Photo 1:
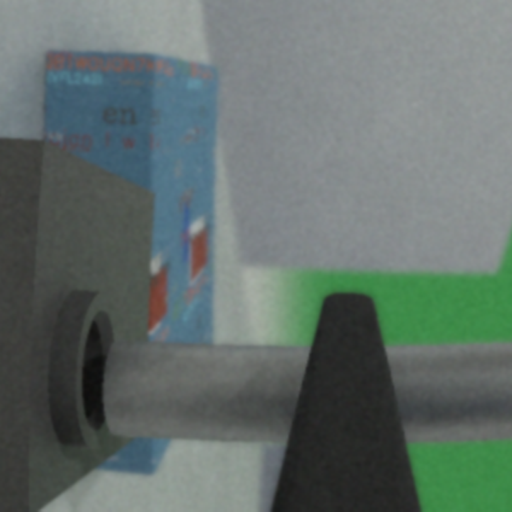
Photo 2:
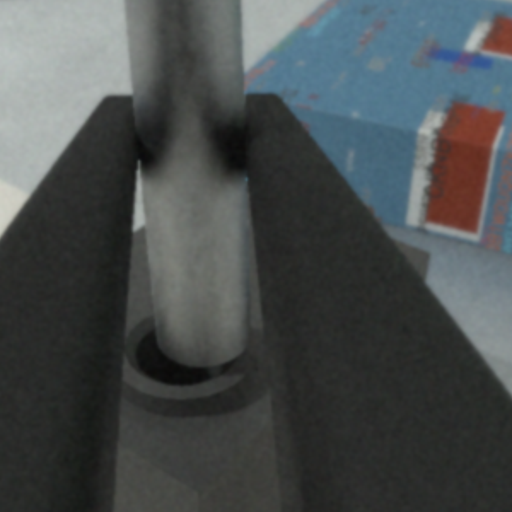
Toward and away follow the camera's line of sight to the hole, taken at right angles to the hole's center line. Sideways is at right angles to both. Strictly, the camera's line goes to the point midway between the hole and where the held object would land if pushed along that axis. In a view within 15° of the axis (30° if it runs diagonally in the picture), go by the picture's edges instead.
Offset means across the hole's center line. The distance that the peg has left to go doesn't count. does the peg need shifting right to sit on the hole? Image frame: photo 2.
no
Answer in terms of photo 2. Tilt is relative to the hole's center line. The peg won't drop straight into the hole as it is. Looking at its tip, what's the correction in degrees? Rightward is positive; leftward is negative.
-2°
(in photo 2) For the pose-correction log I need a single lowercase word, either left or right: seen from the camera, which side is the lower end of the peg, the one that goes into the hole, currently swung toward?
right
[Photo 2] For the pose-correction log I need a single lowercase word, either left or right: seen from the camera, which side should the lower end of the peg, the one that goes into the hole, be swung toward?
left
